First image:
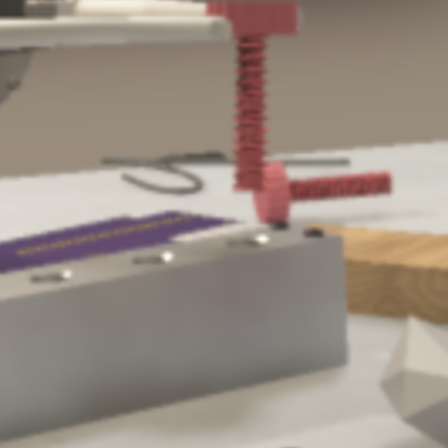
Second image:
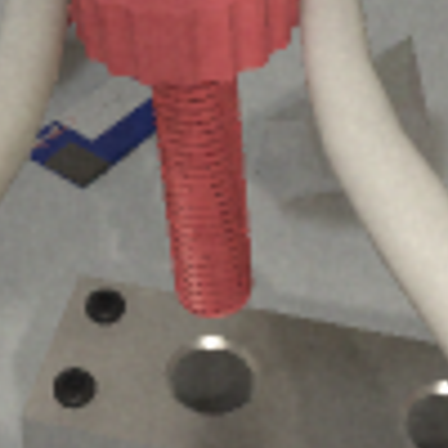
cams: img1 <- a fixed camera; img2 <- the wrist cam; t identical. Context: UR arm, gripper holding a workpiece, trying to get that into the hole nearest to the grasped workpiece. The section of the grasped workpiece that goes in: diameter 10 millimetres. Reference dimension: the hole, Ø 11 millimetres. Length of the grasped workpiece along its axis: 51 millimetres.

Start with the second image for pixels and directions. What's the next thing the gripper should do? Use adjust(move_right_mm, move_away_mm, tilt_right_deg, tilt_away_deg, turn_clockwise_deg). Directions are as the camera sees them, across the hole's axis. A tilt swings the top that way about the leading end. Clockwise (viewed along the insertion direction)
adjust(0.4, -1.9, 6, 2, 0)

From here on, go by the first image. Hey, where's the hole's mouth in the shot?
(246, 241)

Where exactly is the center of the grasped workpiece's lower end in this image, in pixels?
(250, 191)

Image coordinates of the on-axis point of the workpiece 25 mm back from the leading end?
(250, 99)

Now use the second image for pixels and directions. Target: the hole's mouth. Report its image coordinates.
(212, 375)

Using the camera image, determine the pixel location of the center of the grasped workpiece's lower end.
(214, 289)

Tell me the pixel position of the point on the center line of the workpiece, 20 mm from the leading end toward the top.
(203, 172)

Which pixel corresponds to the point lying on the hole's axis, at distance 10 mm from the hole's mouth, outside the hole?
(216, 323)

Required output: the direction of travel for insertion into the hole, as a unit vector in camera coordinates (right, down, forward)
[-0.02, 0.84, 0.54]

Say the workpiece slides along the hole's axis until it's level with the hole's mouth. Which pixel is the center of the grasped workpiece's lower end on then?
(210, 364)

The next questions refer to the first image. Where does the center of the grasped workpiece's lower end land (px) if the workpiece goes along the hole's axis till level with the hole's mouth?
(252, 241)

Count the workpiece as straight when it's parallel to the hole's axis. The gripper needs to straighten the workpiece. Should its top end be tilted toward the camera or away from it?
toward

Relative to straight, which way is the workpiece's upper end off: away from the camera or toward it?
Its upper end is off away from the camera.

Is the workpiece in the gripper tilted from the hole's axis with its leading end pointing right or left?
Left
